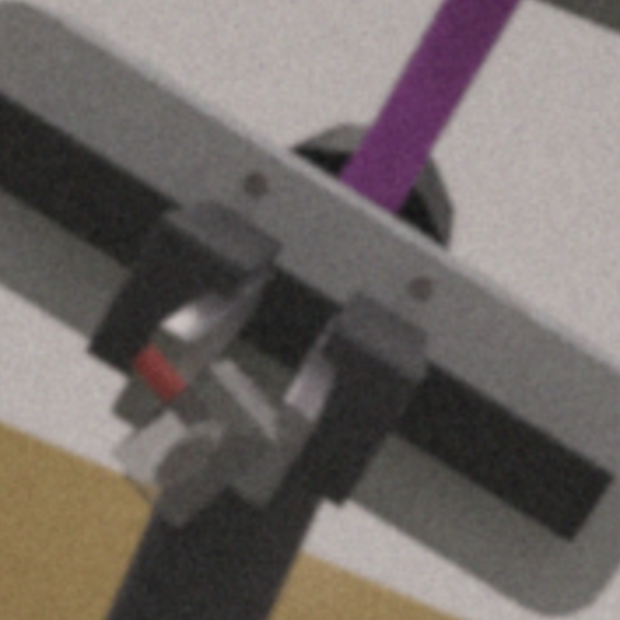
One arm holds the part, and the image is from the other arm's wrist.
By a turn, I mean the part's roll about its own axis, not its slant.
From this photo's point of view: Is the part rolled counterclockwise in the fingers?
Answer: No
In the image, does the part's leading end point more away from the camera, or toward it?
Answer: Toward
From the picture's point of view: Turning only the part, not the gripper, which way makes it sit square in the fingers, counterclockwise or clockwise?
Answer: Counterclockwise
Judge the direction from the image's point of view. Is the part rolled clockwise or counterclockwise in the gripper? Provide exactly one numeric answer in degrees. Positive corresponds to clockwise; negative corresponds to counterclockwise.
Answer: +18.3
